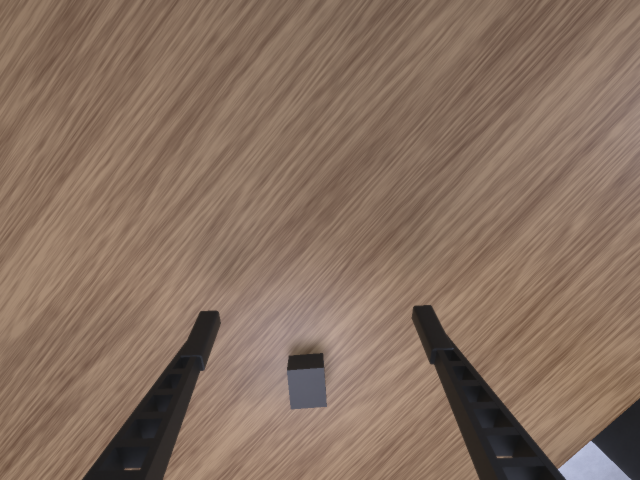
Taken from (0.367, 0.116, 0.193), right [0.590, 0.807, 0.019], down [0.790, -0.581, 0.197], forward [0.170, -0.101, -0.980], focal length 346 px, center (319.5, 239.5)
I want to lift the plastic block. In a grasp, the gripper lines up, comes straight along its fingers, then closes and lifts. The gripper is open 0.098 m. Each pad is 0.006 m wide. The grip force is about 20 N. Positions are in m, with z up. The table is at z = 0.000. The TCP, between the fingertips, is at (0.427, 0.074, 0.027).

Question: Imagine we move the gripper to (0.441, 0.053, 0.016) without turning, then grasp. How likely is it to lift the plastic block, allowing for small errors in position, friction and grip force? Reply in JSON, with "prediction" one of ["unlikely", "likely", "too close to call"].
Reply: {"prediction": "unlikely"}

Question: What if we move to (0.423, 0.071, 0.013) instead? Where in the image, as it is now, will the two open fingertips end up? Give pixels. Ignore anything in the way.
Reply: (218, 305) and (397, 301)
